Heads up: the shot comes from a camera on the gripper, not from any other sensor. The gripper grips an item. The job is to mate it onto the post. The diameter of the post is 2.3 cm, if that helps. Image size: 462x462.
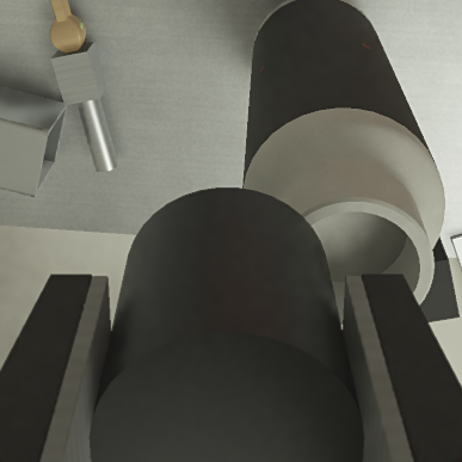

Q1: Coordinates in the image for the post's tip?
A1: (353, 270)
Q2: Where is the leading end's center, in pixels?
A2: (226, 276)
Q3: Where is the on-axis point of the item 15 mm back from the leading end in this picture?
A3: (226, 350)
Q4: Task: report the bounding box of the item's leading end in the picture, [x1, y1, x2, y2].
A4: [126, 186, 327, 360]
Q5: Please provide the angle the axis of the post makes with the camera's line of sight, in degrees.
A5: 35
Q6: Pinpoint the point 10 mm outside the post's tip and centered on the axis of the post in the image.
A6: (361, 314)
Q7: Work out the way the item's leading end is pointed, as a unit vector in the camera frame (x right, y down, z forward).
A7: [0.00, -0.29, 0.96]
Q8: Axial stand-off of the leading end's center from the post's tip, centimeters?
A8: 0.37 cm
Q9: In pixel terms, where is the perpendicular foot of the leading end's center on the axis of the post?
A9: (356, 285)
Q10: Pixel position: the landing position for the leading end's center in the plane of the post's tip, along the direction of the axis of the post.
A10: (228, 261)
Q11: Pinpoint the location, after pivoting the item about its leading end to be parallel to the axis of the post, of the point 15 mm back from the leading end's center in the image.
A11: (219, 350)
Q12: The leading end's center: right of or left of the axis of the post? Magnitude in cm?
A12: 1.79 cm left
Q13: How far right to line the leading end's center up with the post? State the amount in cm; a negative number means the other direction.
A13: 1.79
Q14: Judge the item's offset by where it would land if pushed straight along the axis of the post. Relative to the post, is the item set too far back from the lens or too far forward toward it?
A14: Too far forward toward the lens, 1.8 mm.
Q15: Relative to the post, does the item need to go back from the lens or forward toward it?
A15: Back from the lens, 1.8 mm.
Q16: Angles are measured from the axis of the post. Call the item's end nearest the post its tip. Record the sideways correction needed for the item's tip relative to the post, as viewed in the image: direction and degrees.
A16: Right, 3°
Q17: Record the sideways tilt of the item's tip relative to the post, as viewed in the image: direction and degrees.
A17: Left, 3°
